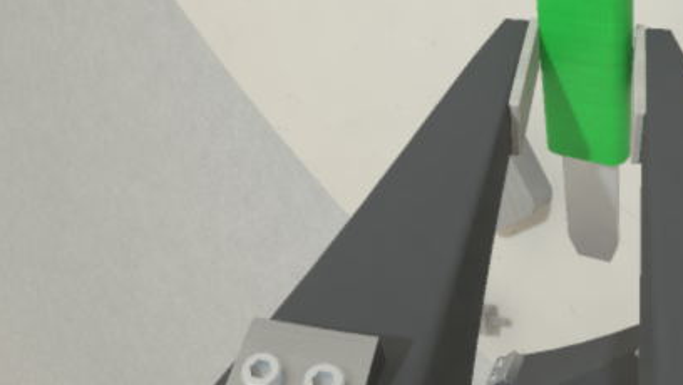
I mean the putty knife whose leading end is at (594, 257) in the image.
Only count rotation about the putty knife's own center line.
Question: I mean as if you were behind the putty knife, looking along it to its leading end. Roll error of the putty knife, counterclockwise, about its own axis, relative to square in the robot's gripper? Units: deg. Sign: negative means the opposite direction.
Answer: -17.0
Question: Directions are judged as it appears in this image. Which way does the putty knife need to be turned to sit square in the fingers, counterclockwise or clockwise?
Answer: Counterclockwise
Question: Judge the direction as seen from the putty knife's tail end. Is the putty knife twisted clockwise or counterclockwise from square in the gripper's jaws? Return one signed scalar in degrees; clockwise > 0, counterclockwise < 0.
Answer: +17.0
